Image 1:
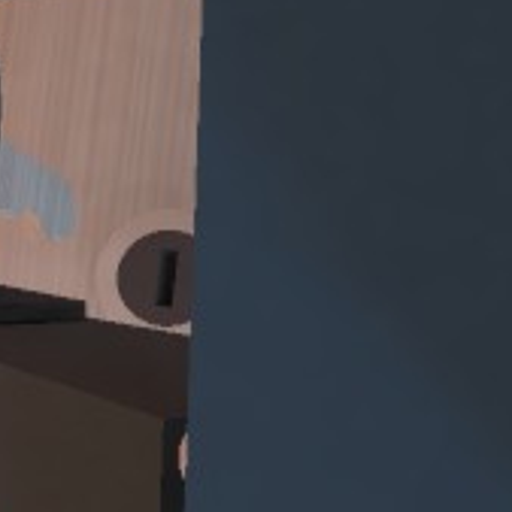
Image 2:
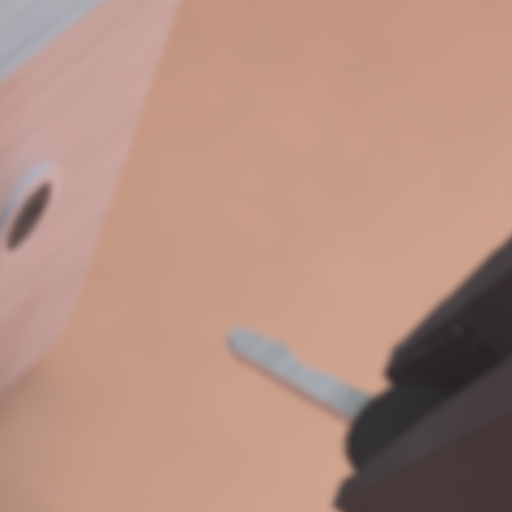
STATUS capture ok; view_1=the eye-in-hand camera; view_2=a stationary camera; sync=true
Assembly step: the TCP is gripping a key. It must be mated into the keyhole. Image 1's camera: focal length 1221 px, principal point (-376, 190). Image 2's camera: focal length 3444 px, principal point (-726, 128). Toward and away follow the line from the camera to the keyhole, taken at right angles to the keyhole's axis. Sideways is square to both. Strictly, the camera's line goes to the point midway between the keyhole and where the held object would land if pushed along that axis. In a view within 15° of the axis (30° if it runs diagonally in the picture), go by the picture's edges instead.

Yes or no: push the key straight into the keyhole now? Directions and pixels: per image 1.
Yes. It's lined up and straight, so slide it straight in.
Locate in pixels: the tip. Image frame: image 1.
(66, 222)
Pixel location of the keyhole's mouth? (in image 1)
(166, 277)
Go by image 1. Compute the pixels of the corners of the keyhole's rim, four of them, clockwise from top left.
(161, 248), (178, 249), (172, 307), (155, 305)
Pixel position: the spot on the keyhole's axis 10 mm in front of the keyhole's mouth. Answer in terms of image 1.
(145, 266)
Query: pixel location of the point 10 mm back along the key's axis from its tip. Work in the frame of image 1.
(35, 203)
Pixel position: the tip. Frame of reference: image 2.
(231, 333)
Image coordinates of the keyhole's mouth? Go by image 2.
(29, 216)
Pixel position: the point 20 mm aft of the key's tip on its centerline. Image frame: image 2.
(335, 395)
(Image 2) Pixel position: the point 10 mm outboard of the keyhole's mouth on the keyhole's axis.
(77, 244)
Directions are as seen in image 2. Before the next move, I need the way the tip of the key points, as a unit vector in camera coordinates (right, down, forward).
[-0.74, -0.48, 0.46]
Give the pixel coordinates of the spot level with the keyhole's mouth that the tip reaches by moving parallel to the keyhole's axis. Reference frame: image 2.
(29, 216)
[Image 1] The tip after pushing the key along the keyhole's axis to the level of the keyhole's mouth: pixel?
(166, 278)
